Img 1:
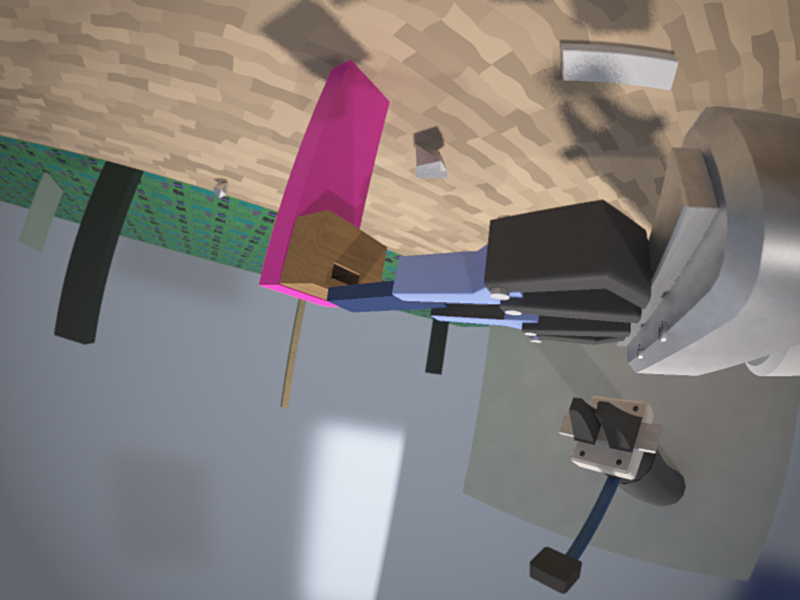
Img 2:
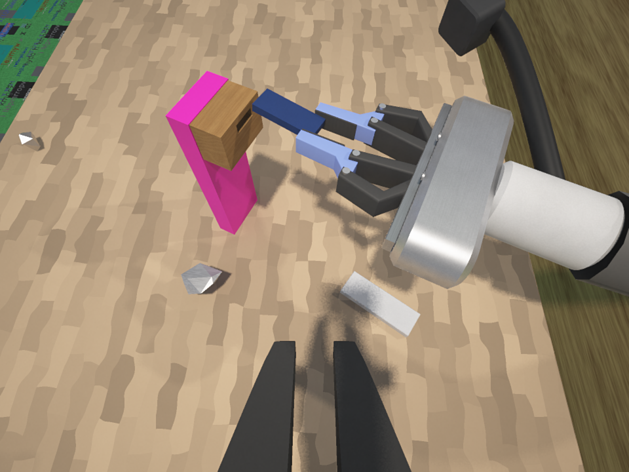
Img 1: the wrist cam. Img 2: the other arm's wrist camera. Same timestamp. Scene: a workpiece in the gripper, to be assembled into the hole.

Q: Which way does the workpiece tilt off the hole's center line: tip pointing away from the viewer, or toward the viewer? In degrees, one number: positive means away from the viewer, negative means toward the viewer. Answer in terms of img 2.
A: -3
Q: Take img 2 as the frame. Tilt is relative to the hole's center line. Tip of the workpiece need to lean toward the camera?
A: No
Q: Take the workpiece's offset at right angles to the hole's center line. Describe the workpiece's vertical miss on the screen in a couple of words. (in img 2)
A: Too far up
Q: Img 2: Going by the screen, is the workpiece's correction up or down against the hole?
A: The correction is down on the screen.
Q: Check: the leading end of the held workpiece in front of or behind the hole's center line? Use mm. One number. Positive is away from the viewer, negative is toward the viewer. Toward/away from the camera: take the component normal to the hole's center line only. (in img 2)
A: -4
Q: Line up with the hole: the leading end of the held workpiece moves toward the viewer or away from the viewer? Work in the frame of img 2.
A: Away
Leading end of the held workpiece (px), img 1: (340, 300)
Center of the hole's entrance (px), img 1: (346, 276)
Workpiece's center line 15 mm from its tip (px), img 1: (369, 298)
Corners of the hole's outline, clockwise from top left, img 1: (334, 263), (360, 275), (357, 288), (331, 277)
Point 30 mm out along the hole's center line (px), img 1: (399, 275)
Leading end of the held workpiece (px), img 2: (259, 99)
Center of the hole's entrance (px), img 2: (244, 120)
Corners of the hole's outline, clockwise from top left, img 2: (251, 107), (252, 115), (238, 132), (236, 125)
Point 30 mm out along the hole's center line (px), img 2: (282, 135)
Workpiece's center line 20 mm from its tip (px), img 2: (285, 113)
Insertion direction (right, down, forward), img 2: [-0.90, -0.40, 0.18]
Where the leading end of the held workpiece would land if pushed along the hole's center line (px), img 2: (248, 95)
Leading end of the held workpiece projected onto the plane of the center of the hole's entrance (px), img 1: (327, 299)
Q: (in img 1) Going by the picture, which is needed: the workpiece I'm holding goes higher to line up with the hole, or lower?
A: higher
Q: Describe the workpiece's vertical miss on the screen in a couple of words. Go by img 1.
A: Too far down
